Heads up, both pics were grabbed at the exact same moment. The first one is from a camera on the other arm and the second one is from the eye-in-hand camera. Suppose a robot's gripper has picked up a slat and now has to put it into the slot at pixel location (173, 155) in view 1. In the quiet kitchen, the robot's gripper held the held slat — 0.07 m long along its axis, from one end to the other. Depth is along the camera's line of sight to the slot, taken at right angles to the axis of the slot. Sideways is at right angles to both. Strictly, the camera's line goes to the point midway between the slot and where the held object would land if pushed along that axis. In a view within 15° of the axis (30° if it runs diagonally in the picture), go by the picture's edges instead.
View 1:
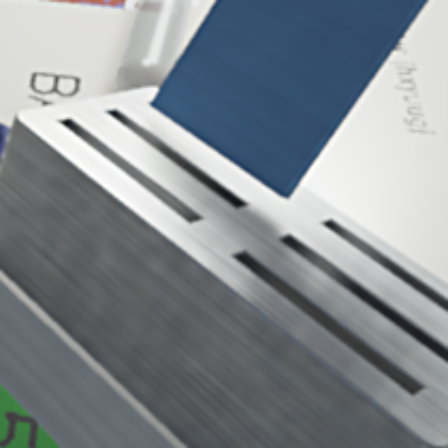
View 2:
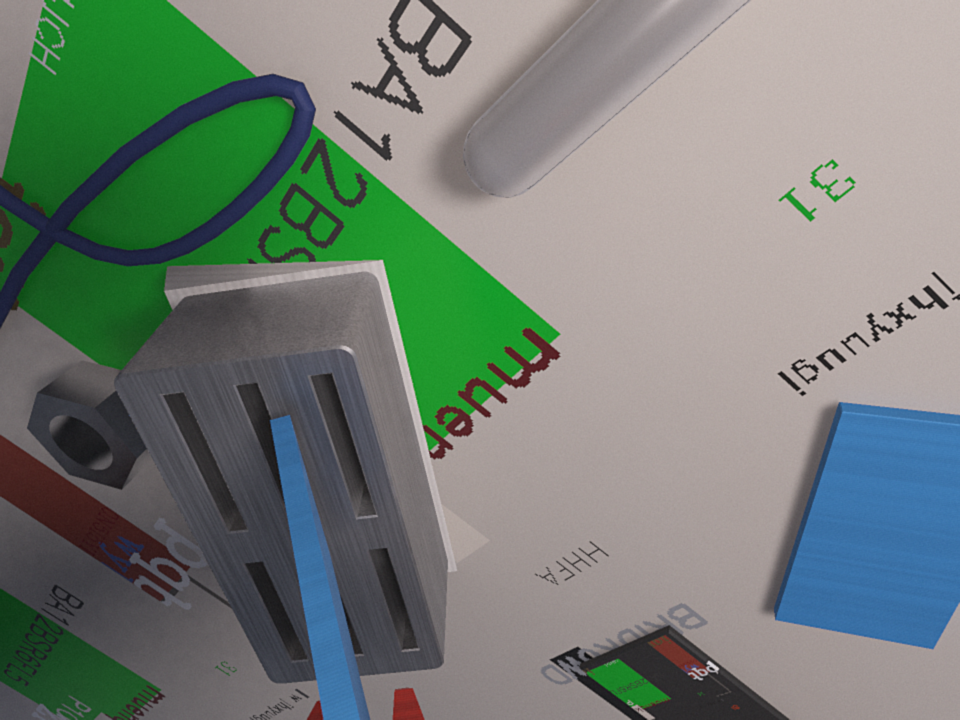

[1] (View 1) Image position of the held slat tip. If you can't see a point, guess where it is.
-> (214, 150)
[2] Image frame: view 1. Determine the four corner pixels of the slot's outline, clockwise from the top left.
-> (104, 111), (116, 108), (248, 203), (236, 207)
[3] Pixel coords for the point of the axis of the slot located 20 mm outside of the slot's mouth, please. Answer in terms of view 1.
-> (208, 70)
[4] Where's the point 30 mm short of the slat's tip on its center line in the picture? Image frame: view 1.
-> (300, 22)
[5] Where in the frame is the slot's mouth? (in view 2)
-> (275, 459)
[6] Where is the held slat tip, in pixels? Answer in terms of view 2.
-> (301, 490)
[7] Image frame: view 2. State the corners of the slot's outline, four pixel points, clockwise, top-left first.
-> (235, 386), (256, 383), (311, 523), (292, 525)
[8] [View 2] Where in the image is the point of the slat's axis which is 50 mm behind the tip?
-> (348, 701)
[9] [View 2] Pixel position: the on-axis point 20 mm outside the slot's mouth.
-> (247, 532)
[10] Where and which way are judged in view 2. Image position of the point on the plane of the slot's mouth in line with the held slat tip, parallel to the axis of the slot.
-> (305, 478)
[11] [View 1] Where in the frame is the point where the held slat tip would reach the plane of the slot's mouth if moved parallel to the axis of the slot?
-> (207, 166)
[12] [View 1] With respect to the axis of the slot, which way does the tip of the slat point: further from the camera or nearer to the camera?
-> nearer
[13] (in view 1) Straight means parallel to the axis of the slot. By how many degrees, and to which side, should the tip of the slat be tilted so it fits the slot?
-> 10° to the right
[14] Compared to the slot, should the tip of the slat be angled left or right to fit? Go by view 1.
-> Right.
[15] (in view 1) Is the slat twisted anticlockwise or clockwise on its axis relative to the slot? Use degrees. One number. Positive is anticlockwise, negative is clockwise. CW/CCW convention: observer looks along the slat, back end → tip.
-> -3
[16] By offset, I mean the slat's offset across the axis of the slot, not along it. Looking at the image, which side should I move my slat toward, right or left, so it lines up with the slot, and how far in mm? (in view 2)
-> Left, 7.0 mm
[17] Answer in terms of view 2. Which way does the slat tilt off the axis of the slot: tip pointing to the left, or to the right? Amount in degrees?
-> left, 17°
